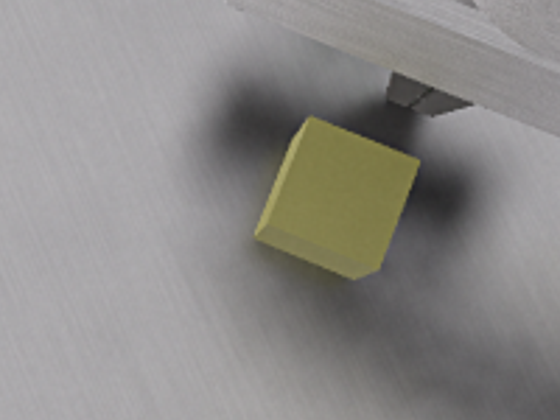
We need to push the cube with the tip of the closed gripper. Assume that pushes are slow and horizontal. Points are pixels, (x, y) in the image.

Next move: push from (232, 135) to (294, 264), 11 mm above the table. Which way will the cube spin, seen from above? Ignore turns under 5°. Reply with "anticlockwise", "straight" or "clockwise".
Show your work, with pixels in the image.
In the image, it goes mostly down.
The center of mass is at (333, 201).
The push's line passes left of the center of mass.
Pushing down, left of the center of mass, turns it counterclockwise.
Answer: anticlockwise
